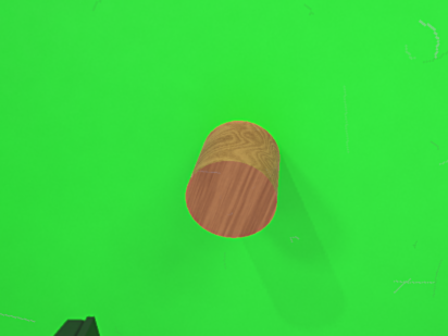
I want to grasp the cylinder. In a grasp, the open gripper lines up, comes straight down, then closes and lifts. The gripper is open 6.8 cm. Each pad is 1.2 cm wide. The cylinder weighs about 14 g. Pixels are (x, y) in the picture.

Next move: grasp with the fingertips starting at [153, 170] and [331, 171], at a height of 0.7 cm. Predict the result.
It's held firmly, and lifts cleanly.
